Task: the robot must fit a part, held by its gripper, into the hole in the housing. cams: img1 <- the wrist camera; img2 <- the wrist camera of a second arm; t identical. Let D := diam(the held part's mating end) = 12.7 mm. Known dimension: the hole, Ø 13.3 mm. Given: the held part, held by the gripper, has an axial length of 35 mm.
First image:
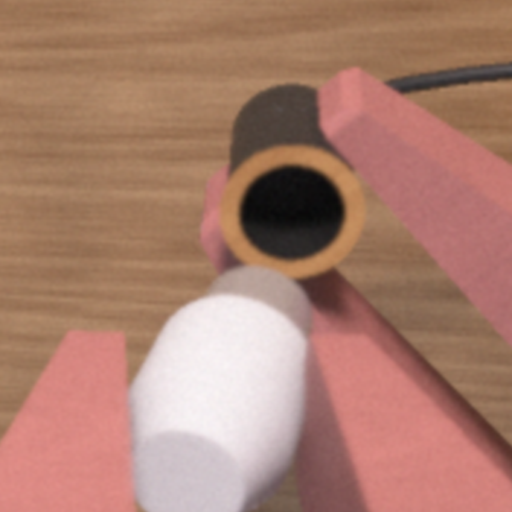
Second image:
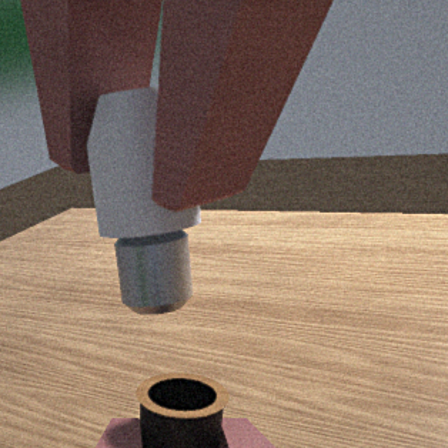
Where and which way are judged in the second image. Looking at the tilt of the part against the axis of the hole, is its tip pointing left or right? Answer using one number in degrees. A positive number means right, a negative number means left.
+8
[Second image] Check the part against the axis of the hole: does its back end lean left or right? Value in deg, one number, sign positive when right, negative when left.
-8
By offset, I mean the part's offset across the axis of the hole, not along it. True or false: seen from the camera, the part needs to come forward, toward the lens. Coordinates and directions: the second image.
False
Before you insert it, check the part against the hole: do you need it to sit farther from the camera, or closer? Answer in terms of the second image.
Farther
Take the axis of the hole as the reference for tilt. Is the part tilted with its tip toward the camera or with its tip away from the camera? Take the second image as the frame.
It's tilted 7° with its tip toward the camera.
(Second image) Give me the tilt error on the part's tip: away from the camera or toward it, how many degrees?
Toward the camera, 7°
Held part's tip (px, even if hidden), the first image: (260, 309)
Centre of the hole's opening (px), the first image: (291, 213)
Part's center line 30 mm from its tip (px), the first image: (198, 450)
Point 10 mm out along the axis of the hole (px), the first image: (292, 249)
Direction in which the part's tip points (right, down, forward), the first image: [0.32, -0.47, 0.82]
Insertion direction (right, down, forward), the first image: [0.13, -0.49, 0.86]
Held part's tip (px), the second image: (158, 307)
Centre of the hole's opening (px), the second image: (182, 394)
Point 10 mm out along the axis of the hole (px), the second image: (185, 346)
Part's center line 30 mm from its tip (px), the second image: (138, 126)
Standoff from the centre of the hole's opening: 1.8 cm
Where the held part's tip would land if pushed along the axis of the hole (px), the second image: (155, 395)
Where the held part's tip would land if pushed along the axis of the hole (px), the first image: (261, 240)
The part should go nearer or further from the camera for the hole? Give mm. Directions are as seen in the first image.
Nearer, 4 mm.
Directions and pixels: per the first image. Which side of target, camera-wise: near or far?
Far.
